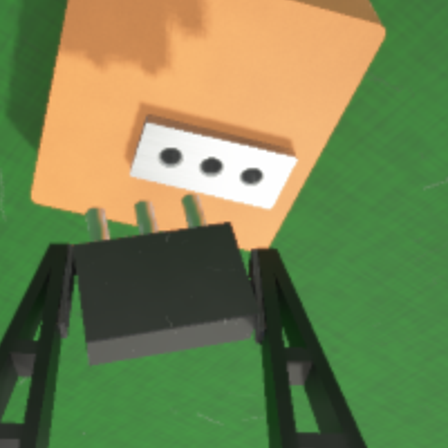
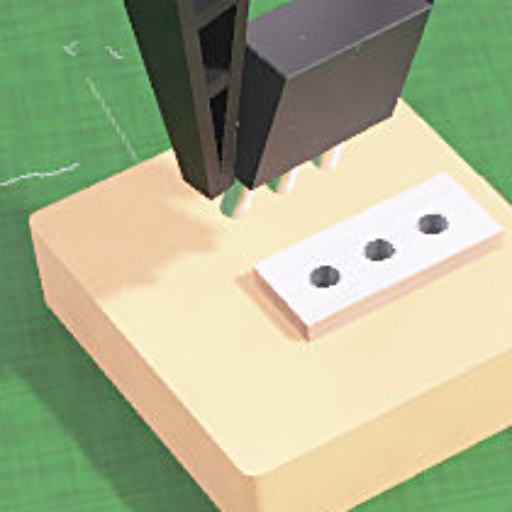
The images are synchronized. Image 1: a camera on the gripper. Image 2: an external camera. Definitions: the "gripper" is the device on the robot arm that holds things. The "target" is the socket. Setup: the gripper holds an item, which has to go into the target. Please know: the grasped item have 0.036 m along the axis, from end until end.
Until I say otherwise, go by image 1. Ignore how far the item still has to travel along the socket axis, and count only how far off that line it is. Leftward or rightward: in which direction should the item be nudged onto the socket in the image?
Rightward
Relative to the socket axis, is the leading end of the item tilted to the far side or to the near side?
near side
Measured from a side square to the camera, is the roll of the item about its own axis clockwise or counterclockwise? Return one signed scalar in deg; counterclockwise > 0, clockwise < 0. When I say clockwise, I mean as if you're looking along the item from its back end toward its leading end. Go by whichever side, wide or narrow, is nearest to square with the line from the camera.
-8
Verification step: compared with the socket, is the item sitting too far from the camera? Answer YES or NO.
NO
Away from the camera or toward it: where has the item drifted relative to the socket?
Toward it
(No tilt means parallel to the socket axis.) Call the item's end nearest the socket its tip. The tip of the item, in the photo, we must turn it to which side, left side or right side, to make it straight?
right
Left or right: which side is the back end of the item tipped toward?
Right
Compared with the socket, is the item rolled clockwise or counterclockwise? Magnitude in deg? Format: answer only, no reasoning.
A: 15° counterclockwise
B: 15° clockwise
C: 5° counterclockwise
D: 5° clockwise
A
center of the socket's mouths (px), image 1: (211, 167)
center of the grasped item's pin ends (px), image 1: (143, 205)
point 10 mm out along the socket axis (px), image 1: (212, 190)
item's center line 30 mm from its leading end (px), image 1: (167, 314)
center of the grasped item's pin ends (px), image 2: (278, 185)
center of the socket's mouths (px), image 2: (378, 247)
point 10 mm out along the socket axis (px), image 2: (376, 204)
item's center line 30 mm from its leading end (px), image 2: (323, 47)
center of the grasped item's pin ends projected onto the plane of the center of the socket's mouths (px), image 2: (288, 286)
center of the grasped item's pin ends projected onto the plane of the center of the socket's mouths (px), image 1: (147, 149)
